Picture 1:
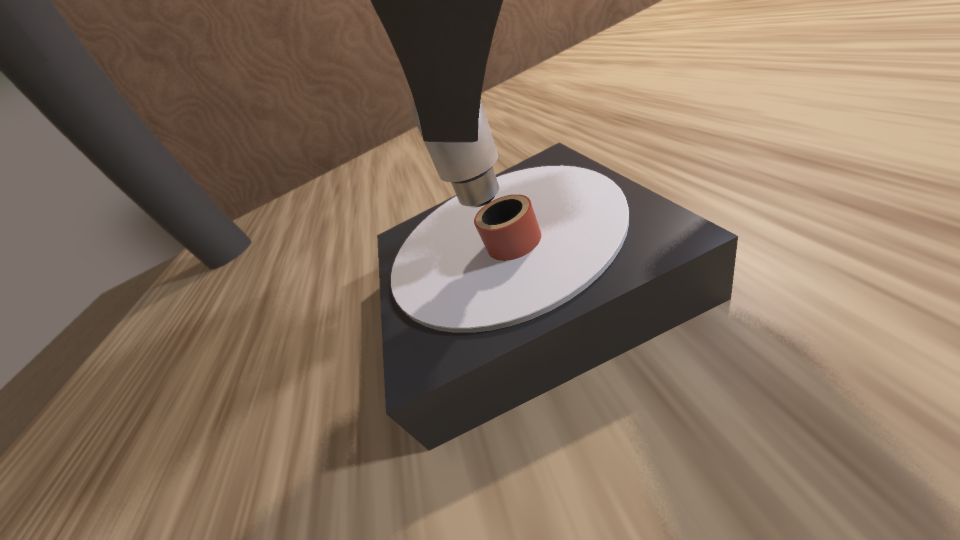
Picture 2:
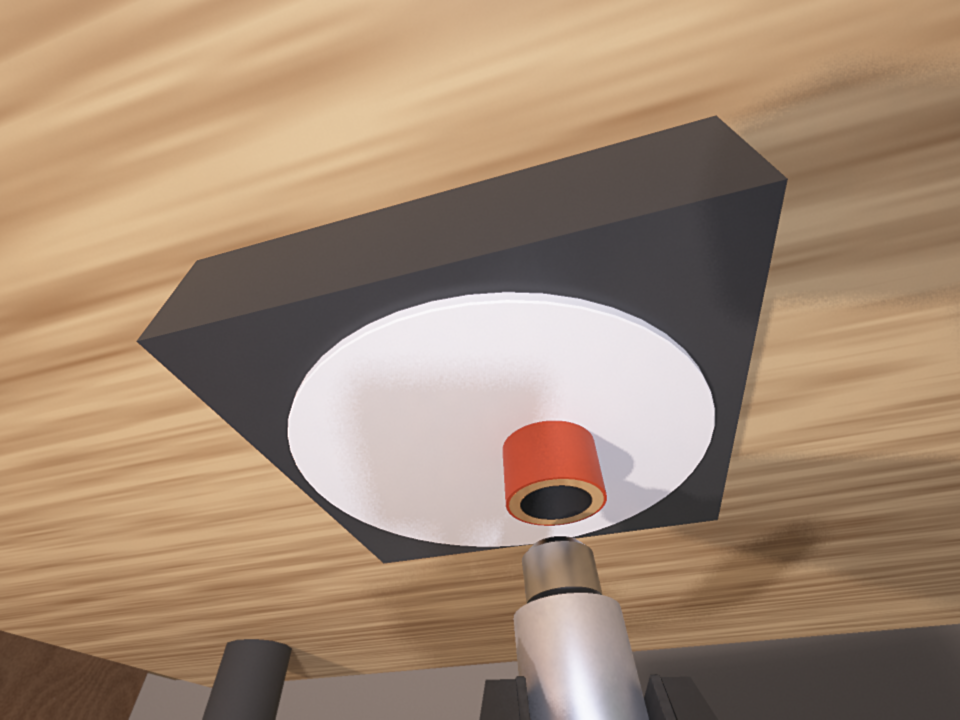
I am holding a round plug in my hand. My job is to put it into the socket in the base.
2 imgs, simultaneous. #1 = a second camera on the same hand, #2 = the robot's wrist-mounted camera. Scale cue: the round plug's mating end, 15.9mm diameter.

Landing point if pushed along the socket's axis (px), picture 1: (488, 215)
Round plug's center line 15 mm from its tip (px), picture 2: (567, 619)
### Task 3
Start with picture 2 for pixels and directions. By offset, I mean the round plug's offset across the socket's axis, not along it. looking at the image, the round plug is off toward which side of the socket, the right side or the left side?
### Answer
the left side
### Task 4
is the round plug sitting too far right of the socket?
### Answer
no
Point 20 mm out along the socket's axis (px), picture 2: (569, 596)
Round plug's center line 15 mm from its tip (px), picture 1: (467, 162)
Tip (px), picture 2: (555, 547)
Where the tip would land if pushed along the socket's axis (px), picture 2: (551, 514)
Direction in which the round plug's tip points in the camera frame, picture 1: [0.31, 0.71, 0.63]
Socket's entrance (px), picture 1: (501, 211)
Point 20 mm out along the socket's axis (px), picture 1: (483, 165)
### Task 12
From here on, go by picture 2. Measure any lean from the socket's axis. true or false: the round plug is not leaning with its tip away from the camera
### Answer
false
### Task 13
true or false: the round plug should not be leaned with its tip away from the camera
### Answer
true
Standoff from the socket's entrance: 7.9 mm
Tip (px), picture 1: (480, 198)
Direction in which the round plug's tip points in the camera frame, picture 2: [-0.04, -0.67, 0.74]
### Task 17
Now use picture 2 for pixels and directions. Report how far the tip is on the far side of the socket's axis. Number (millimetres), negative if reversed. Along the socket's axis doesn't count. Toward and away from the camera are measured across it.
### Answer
5.4
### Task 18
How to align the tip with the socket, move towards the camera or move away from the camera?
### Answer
Towards
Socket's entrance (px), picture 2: (556, 503)
